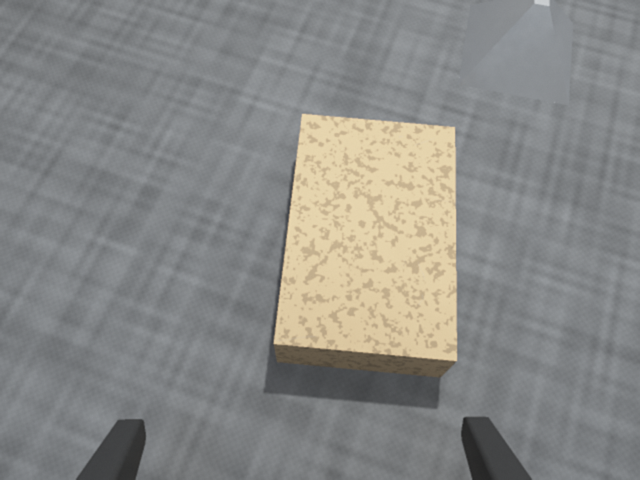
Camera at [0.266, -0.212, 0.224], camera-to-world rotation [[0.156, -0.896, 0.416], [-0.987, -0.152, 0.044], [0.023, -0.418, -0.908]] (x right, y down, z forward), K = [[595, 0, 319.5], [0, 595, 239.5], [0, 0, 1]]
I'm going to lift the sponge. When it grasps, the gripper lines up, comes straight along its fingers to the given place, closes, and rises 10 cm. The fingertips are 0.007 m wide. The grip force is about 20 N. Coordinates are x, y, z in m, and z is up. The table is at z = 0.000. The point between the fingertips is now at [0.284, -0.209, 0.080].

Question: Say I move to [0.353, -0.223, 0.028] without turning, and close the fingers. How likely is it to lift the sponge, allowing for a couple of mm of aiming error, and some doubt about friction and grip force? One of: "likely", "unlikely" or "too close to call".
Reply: too close to call
